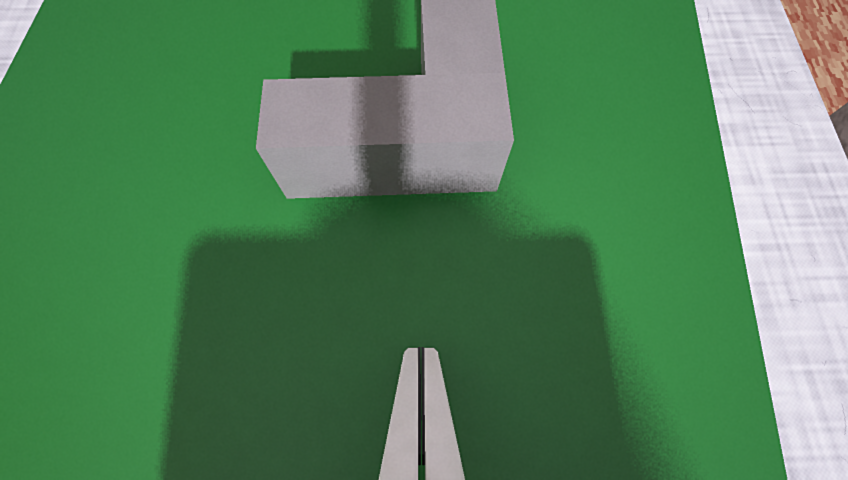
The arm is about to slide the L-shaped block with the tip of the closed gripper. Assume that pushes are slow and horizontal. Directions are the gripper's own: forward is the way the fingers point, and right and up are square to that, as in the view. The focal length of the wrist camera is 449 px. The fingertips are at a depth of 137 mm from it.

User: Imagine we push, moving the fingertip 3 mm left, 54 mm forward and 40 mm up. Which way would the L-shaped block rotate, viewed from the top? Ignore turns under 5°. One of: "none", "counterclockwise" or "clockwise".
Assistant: none

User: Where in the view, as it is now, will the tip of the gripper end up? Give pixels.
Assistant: (411, 160)

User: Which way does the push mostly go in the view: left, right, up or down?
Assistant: up
